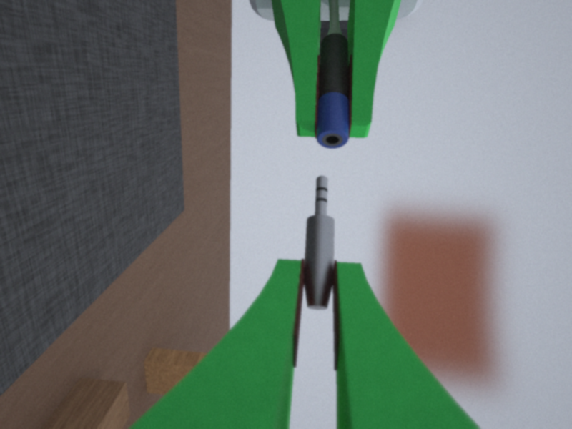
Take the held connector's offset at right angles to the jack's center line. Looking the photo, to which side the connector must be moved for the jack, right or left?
Right

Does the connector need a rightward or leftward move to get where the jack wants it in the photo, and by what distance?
Rightward, 2.8 mm
